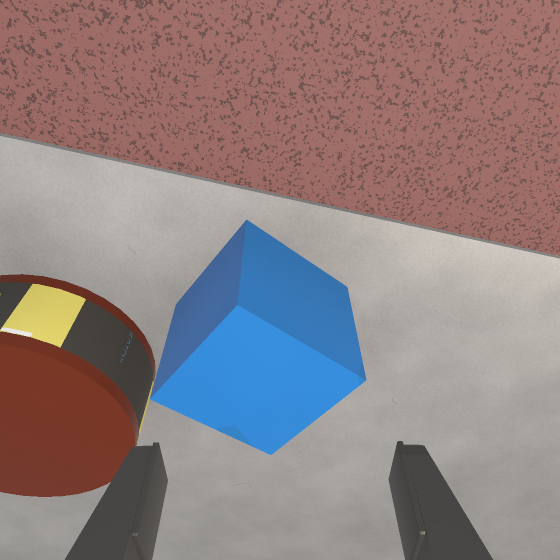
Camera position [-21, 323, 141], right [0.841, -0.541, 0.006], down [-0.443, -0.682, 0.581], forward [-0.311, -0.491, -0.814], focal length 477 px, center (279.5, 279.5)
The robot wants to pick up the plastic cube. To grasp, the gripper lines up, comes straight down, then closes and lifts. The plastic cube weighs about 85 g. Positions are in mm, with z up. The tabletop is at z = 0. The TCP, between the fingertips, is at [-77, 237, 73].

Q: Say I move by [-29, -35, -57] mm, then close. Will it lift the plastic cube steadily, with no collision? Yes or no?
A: No
